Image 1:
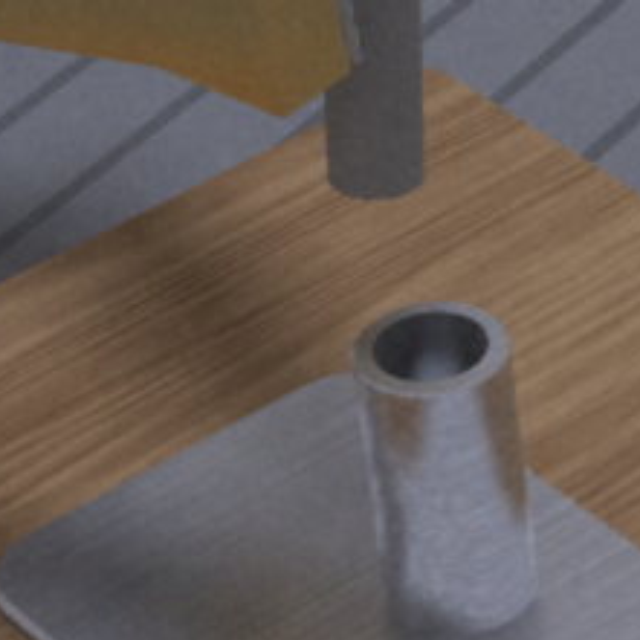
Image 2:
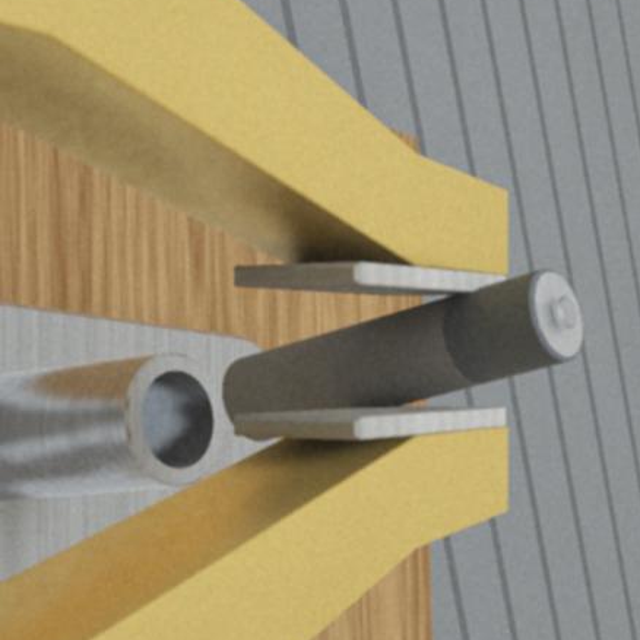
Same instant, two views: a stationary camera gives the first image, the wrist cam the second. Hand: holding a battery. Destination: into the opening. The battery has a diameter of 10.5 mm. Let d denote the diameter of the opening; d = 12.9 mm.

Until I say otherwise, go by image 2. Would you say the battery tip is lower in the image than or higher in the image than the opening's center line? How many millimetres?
1.5 mm higher
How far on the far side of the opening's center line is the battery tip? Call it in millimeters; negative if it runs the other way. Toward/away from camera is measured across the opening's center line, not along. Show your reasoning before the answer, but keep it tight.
Image 2: tip at (251, 400), opening at (178, 419)
Image 1: tip at (376, 179), opening at (430, 346)
Let g be the gap along the axis, d the offset away from image 2's camera, and s the offset downward in image 2
s ≈ -1.5 mm
In image 2 it looks 8.5 mm out along the axis: 0.72 g + 0.69 d = 8.5
In image 1 it looks 18.5 mm out along the axis: 0.81 g - 0.44 d - 0.39 s = 18.5
Solving: g = 18.4 mm, d = -6.9 mm
=> -6.9
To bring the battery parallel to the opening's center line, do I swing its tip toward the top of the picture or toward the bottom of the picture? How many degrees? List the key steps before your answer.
Tip at (251, 400)
30 mm back along its center line: (454, 343)
If it were straight, that would be at (461, 377)
The difference has a component of 34.5 px toward the top of the picture
At about 8.89 px/mm, that's 34.5 / 8.89 = 3.9 mm
Its rear end leans asin(3.9 / 30) = 7° that way, so its tip points toward the bottom of the picture
=> 7° up
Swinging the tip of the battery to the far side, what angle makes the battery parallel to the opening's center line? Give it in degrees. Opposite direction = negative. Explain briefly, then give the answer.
If it were straight, the battery would be seen about 49° from end-on
It's seen about 49° from end-on
Its rear end leans 49 - 49 = 0°
=> 0
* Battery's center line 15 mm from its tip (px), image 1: (372, 53)
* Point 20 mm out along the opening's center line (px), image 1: (410, 194)
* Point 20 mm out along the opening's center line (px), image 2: (301, 406)
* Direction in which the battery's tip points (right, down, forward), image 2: [-0.89, 0.23, 0.41]
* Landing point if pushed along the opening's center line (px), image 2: (136, 412)
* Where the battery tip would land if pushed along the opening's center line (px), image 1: (394, 317)
